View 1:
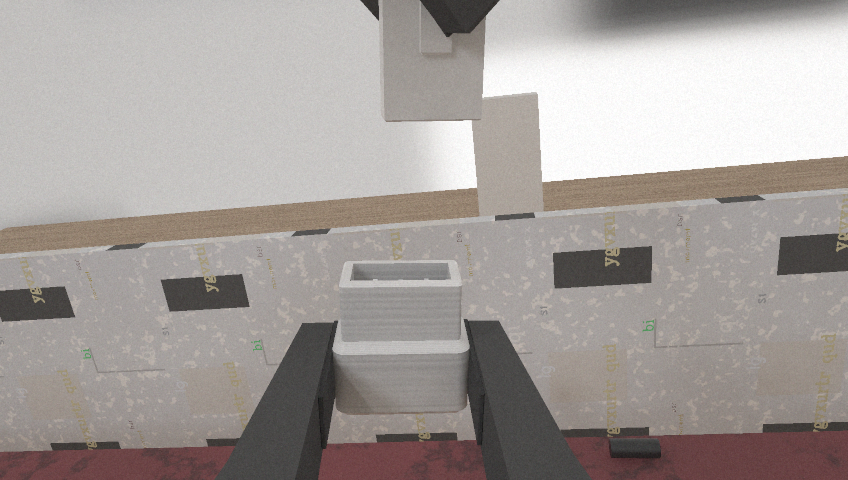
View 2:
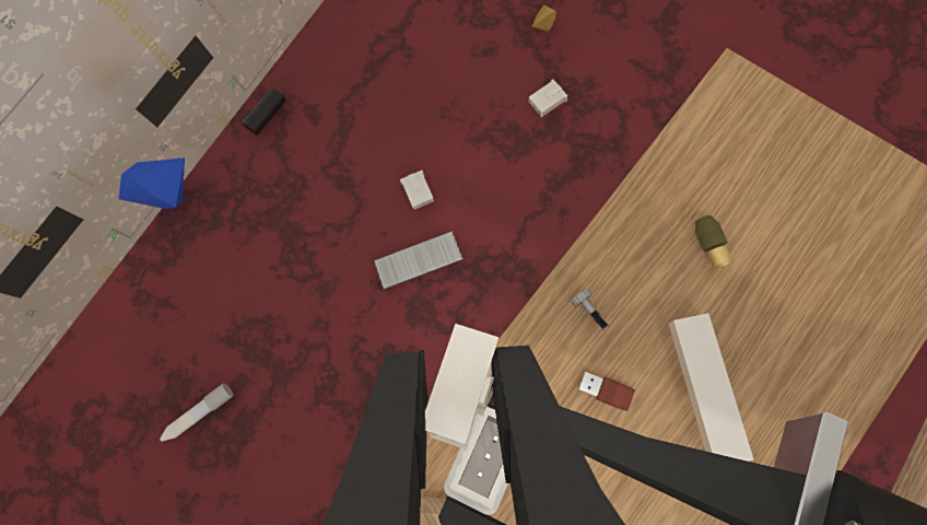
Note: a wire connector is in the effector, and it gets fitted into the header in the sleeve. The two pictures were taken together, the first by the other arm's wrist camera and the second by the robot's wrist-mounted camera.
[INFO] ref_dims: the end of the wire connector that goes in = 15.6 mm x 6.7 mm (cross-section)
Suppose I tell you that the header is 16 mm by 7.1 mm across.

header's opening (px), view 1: [400, 271]
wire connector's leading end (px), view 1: [430, 118]
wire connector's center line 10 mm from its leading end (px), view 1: [430, 54]
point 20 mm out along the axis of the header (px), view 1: [399, 149]
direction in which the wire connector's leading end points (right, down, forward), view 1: [-0.01, 0.94, 0.34]
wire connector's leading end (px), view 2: [461, 402]
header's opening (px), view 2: [488, 455]
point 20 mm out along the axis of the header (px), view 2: [491, 448]
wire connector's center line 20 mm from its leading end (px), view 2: [460, 384]
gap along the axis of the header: 23.5 mm
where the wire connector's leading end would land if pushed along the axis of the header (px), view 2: [462, 418]
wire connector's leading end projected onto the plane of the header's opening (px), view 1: [428, 252]
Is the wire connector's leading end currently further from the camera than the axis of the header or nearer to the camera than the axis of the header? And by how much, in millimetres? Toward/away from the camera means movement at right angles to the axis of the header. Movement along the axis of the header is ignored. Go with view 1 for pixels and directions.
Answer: further, 8.6 mm
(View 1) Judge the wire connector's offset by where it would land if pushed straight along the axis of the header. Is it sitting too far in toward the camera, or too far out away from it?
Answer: Too far out away from it
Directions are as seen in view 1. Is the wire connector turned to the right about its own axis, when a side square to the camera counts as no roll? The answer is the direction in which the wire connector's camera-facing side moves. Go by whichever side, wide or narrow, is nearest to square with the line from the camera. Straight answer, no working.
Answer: yes
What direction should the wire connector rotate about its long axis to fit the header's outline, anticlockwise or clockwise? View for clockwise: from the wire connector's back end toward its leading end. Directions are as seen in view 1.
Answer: clockwise
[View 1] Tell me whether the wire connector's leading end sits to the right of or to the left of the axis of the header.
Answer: right
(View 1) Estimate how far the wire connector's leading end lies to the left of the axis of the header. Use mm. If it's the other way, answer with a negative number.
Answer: -4.8
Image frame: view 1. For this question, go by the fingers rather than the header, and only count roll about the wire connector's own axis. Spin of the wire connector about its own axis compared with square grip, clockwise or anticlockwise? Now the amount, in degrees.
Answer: clockwise, 22 deg
